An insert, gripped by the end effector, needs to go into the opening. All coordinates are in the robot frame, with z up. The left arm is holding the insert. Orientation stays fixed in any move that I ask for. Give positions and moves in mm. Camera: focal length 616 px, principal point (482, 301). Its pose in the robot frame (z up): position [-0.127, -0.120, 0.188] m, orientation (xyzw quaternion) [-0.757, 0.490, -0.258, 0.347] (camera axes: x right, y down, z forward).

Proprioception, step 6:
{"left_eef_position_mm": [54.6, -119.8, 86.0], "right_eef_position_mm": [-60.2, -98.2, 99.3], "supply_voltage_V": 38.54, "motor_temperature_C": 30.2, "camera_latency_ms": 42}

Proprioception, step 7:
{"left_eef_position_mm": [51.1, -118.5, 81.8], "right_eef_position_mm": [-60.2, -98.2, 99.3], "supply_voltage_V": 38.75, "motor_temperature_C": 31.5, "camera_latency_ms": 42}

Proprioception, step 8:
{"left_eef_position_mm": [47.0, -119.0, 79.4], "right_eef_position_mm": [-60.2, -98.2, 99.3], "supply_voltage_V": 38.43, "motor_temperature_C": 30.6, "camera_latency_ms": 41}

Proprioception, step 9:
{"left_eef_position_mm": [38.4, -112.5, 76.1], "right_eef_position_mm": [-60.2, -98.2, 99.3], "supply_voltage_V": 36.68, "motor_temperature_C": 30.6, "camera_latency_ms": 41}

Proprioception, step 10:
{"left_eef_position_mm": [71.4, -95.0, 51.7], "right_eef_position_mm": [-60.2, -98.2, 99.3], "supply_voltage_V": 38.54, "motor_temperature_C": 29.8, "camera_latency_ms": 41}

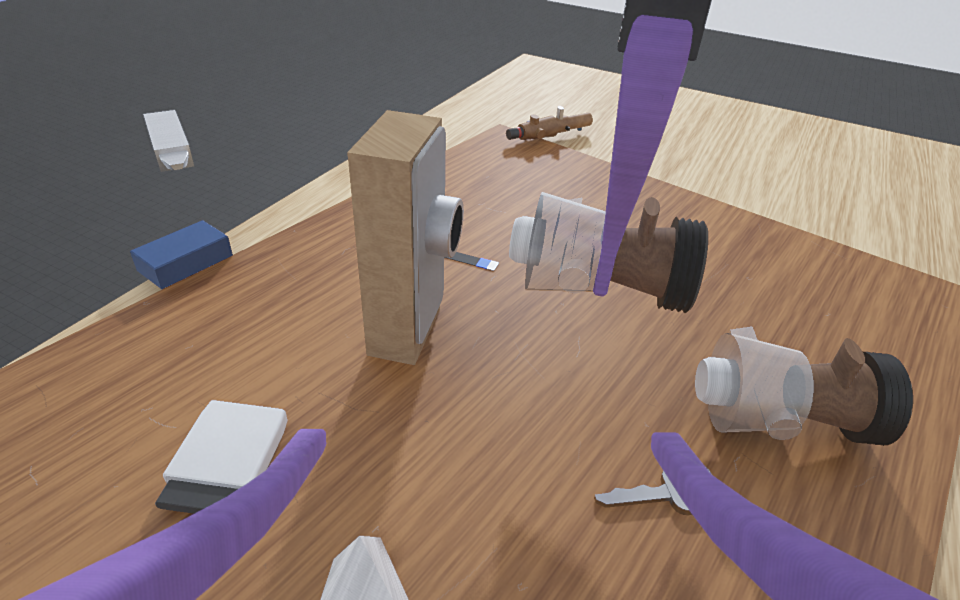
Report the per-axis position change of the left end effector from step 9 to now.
[33.0, 17.5, -24.4]
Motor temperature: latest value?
29.8 C
